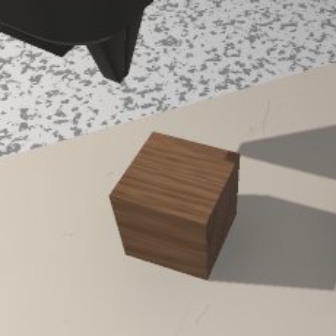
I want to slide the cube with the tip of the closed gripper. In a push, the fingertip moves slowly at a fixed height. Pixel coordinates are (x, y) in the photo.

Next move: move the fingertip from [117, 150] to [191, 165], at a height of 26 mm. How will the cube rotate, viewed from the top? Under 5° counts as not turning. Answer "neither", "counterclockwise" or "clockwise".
clockwise
